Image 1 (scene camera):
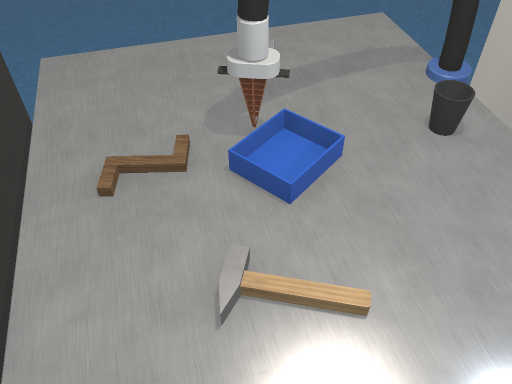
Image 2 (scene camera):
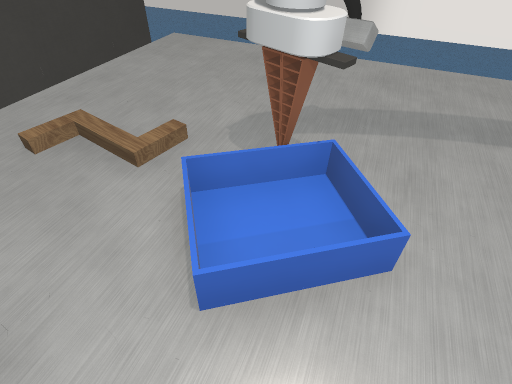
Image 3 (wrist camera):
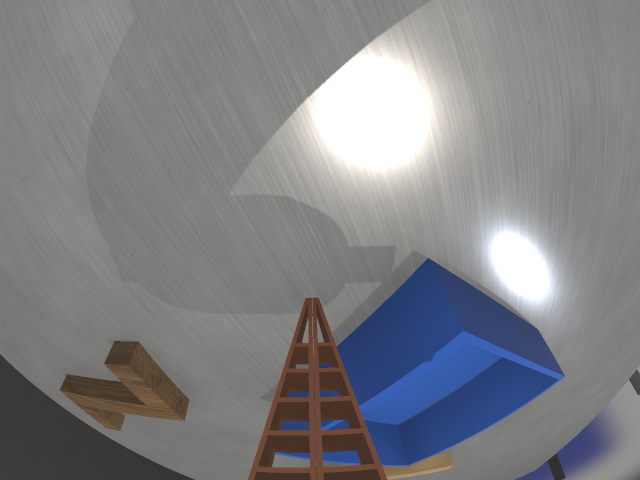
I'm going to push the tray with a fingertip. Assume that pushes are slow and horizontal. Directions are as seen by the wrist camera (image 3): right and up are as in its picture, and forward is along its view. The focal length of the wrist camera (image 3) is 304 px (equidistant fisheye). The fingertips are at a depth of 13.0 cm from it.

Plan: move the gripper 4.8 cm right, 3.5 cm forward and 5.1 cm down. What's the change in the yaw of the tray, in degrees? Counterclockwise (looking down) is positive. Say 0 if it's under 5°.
0

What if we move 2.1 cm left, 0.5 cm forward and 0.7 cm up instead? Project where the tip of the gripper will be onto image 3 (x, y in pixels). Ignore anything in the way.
(267, 286)
